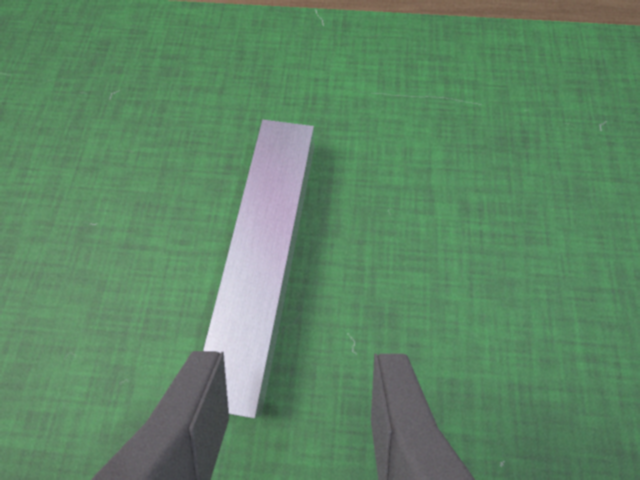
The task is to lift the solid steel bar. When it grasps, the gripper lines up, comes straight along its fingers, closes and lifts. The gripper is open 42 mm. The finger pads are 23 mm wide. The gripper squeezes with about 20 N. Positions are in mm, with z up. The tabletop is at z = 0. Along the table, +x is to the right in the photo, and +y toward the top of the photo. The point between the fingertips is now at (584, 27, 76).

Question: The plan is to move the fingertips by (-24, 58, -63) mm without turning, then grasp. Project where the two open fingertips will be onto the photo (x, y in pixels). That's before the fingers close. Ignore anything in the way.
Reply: (217, 261) and (303, 262)

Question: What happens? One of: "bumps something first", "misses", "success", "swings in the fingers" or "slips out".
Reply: success
